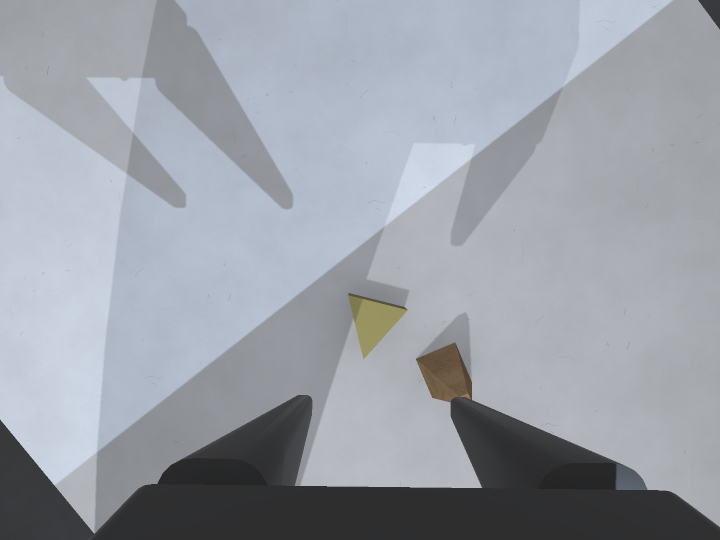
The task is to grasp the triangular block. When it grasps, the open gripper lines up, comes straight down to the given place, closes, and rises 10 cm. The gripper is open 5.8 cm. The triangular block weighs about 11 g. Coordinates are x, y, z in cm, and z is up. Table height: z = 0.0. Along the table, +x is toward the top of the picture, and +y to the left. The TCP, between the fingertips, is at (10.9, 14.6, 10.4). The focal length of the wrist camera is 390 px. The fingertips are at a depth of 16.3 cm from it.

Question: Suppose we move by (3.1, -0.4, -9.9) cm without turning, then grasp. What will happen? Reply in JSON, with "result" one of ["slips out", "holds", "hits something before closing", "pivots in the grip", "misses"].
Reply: {"result": "holds"}

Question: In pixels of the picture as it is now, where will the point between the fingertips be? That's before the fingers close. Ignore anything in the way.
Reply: (378, 304)
